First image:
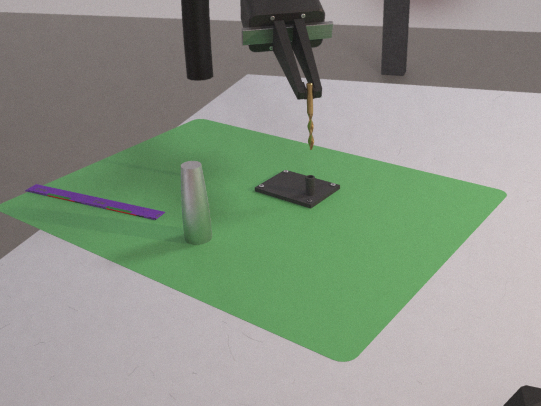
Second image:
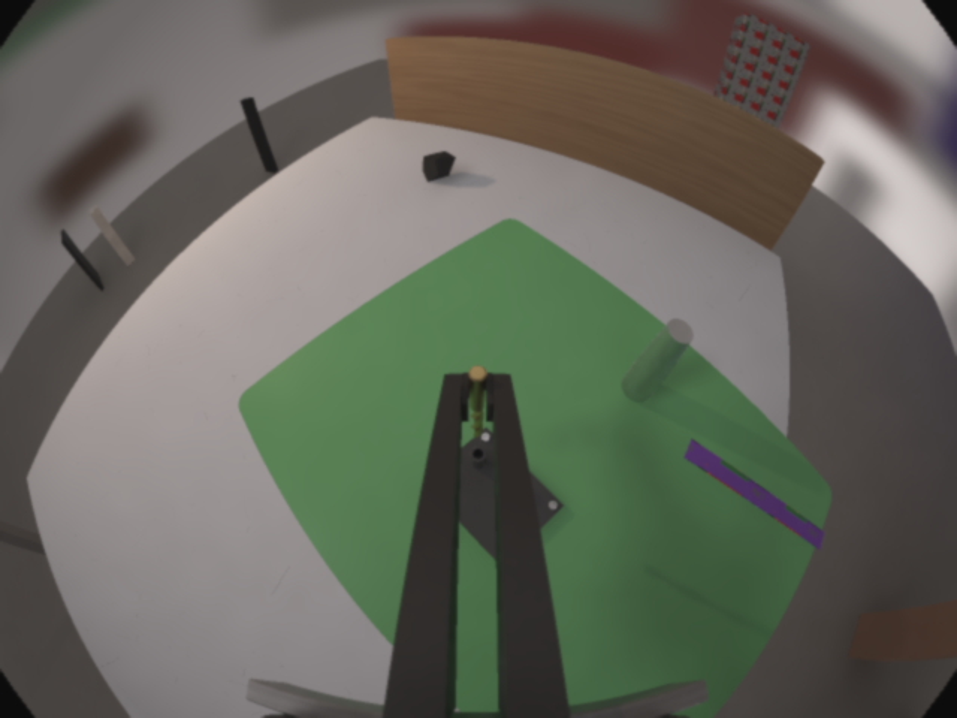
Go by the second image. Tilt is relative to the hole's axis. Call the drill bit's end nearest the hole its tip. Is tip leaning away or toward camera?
away

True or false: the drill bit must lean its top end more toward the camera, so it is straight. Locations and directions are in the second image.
False

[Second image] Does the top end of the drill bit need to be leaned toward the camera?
No

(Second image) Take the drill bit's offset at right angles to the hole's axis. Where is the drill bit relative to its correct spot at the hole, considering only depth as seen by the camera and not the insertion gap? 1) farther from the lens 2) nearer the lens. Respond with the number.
1

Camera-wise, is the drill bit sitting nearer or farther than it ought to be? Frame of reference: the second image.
farther

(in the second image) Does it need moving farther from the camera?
No.
